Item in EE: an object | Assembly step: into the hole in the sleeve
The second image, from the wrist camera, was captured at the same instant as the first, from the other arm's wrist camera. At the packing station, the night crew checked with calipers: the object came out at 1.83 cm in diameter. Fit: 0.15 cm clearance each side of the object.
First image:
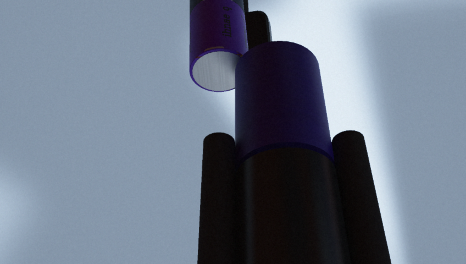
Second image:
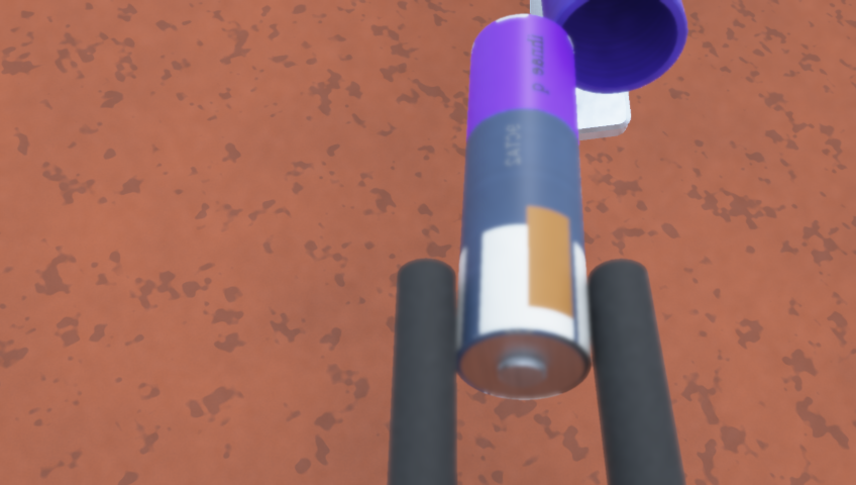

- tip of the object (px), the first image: (220, 72)
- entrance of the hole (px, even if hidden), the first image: (276, 72)
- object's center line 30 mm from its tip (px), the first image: (216, 9)
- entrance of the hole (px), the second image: (616, 42)
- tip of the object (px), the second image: (522, 54)
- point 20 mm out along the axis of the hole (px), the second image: (631, 117)
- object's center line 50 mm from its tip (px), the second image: (522, 278)
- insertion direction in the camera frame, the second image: [0.01, -0.76, 0.65]
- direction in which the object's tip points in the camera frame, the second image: [0.07, -0.77, 0.63]
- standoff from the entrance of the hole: 0.10 cm
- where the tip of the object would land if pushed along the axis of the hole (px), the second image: (521, 51)
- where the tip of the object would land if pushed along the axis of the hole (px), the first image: (219, 74)
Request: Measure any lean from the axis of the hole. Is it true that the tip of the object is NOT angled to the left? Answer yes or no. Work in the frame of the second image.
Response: yes
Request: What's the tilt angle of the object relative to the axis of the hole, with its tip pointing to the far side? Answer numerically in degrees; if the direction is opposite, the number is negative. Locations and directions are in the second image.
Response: -0.4
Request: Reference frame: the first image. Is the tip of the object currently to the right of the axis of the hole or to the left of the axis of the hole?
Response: left
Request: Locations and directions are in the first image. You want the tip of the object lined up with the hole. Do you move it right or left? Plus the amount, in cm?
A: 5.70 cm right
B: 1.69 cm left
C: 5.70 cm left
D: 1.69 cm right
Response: D
